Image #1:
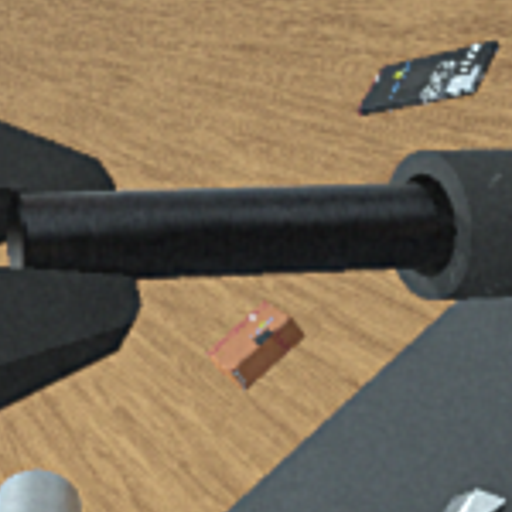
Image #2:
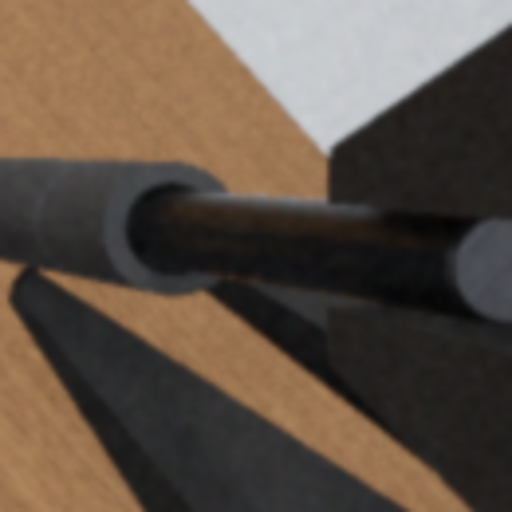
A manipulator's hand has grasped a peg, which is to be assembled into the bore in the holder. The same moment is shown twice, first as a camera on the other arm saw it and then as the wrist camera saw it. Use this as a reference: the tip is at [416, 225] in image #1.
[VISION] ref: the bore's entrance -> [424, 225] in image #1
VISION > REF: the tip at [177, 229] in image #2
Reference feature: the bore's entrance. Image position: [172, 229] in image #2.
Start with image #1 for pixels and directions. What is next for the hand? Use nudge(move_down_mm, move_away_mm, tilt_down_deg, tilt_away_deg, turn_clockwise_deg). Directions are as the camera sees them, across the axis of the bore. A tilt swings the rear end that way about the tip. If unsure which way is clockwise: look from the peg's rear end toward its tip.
nudge(0.0, 0.0, 0, 0, 0)
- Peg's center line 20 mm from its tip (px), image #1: [164, 234]
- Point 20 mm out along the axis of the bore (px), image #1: [173, 233]
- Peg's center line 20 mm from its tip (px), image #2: [359, 251]
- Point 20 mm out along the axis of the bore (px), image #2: [352, 250]
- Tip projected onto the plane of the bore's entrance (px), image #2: [172, 229]
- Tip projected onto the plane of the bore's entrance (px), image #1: [424, 225]
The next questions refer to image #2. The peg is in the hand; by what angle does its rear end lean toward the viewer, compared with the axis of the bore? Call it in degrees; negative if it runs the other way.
0.0
